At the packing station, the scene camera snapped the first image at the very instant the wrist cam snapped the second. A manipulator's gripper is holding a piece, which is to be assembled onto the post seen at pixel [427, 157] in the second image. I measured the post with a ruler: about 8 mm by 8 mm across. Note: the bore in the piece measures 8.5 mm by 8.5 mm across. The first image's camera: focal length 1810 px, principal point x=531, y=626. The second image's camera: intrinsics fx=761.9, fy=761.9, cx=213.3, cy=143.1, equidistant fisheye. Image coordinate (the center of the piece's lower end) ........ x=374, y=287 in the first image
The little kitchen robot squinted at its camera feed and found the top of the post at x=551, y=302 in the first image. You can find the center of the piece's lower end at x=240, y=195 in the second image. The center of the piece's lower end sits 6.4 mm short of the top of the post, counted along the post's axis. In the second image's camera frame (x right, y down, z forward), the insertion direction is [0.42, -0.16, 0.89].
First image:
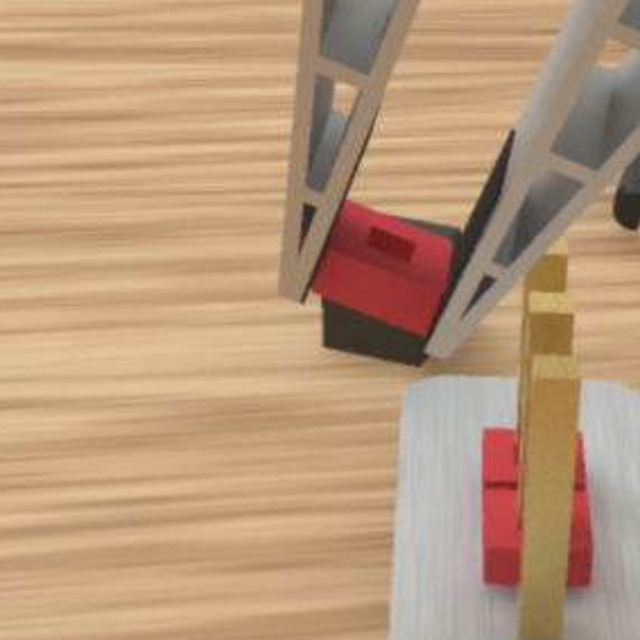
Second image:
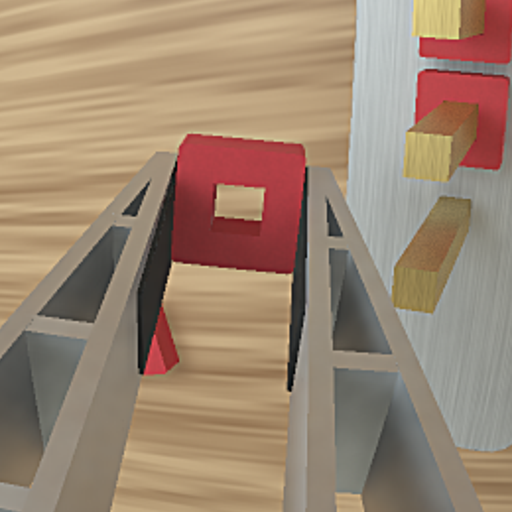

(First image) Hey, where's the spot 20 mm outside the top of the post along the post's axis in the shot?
x=558, y=197
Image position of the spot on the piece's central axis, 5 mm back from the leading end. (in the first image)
x=384, y=263
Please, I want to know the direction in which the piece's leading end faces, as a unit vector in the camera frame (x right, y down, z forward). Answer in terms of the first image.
[-0.39, 0.74, 0.56]
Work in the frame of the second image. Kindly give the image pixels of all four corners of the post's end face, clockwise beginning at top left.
x=406, y=131, x=451, y=136, x=447, y=182, x=402, y=177
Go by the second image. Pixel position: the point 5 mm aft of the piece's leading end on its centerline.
x=238, y=203
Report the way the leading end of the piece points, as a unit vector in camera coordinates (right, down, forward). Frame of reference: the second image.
[0.09, -0.21, 0.97]
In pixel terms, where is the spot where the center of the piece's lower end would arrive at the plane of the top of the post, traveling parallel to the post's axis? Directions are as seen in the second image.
x=253, y=188
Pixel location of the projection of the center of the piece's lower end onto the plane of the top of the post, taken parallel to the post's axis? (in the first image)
x=374, y=320
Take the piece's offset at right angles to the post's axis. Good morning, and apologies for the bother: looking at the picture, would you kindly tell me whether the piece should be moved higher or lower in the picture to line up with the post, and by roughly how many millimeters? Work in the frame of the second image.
Higher, by 8.6 mm
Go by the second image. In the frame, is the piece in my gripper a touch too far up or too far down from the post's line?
down
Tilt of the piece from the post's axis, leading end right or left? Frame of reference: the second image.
left
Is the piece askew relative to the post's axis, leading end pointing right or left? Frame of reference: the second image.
left
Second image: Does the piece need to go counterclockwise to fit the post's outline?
Yes
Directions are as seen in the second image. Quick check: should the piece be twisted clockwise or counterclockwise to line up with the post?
counterclockwise
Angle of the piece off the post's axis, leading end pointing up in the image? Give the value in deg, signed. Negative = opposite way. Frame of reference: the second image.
2
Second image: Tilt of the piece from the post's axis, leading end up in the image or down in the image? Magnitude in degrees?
2 degrees up
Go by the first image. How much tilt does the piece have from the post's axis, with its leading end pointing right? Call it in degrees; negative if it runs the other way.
-20
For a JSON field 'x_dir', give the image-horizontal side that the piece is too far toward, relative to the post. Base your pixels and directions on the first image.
left
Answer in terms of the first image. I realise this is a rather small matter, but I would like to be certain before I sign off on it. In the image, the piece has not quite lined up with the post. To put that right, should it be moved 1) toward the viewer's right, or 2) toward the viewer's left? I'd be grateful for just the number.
1
